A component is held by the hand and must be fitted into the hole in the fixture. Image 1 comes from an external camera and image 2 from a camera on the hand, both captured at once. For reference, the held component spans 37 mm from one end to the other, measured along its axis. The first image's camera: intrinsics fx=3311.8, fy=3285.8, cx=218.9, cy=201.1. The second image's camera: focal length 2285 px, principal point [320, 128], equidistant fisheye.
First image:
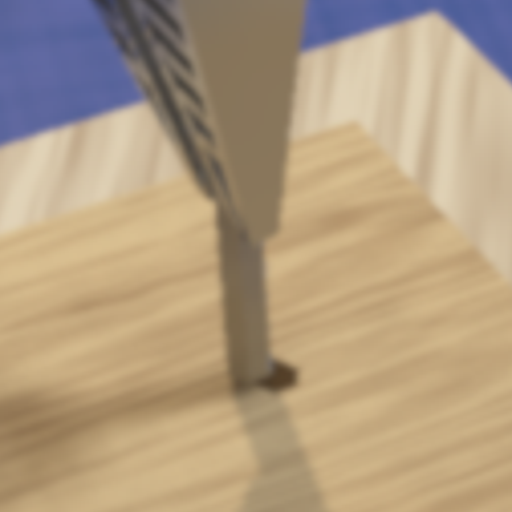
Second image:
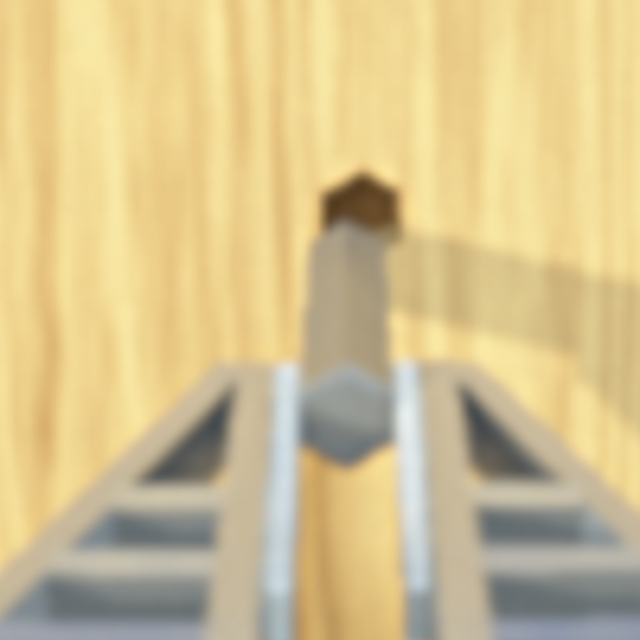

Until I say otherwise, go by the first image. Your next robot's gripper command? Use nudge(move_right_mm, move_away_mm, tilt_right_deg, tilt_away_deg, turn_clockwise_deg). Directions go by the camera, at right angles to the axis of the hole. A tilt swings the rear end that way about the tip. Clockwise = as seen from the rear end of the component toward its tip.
nudge(3.5, 0.6, 5, 0, 0)
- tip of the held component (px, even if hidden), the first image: [249, 368]
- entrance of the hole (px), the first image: [275, 376]
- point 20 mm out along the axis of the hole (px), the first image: [281, 266]
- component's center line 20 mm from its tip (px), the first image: [242, 259]
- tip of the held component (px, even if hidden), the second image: [346, 263]
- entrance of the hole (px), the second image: [362, 216]
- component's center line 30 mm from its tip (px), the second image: [346, 385]
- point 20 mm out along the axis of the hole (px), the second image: [376, 263]
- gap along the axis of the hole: 1.7 mm
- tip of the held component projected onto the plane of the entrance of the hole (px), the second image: [345, 259]
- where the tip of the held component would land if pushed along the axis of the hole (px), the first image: [249, 377]

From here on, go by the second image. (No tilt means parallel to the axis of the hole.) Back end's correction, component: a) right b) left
a

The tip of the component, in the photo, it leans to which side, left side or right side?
right

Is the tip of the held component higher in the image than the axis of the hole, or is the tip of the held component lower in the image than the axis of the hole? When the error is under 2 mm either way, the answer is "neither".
lower

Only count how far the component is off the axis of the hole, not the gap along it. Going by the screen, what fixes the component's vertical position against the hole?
Bring it higher
